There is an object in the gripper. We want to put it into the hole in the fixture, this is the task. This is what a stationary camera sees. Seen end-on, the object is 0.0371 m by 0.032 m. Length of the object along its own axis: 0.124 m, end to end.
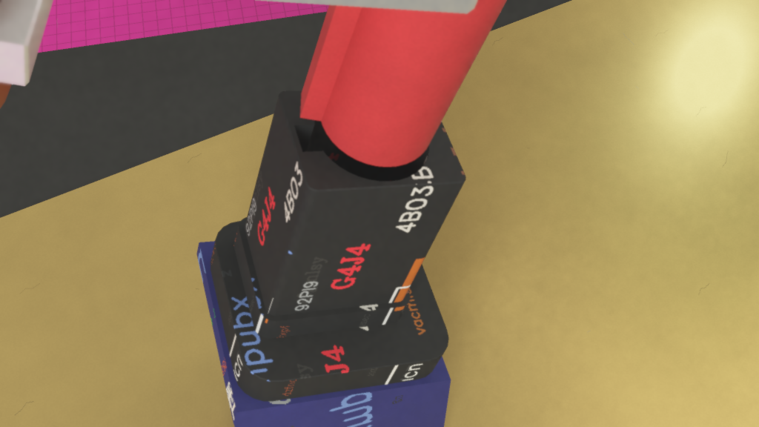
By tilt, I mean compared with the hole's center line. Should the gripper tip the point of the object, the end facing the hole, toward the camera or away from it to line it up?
Toward the camera
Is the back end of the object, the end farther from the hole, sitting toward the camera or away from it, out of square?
Toward the camera
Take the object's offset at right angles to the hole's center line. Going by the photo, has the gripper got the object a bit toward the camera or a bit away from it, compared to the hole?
A bit toward the camera, 1.6 mm.
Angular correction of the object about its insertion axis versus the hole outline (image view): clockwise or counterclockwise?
counterclockwise
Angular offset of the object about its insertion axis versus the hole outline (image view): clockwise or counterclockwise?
clockwise
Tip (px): (376, 117)
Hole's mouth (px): (372, 135)
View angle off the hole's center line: 46°
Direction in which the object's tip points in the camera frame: [-0.26, 0.51, 0.82]
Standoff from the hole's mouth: 8.4 mm
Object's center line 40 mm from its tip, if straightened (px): (420, 2)
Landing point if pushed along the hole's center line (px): (369, 138)
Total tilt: 8°
